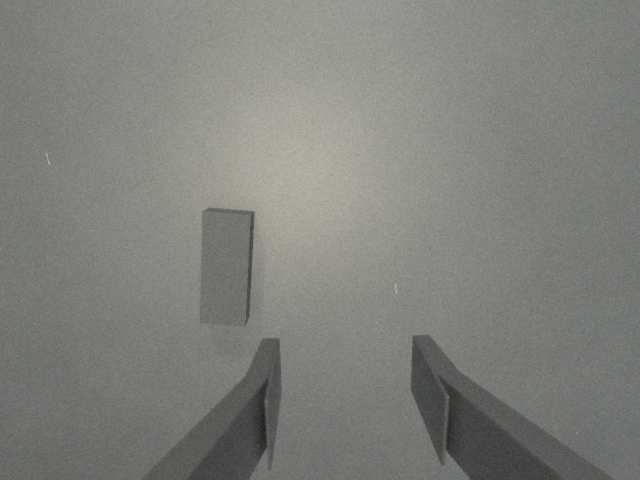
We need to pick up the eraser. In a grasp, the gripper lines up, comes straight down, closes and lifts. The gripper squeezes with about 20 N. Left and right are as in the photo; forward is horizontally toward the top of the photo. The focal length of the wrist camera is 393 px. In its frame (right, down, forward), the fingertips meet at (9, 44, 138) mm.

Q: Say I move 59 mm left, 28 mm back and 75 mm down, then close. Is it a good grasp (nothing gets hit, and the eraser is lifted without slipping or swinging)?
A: No

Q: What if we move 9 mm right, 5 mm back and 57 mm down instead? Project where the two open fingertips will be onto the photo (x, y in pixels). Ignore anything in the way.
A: (309, 313) and (402, 311)

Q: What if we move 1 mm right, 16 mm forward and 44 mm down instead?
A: (291, 281) and (393, 279)

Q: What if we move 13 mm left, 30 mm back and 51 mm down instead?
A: (264, 366) and (357, 364)

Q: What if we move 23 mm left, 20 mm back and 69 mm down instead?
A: (249, 331) and (335, 329)

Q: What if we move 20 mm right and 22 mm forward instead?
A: (338, 305) and (473, 302)
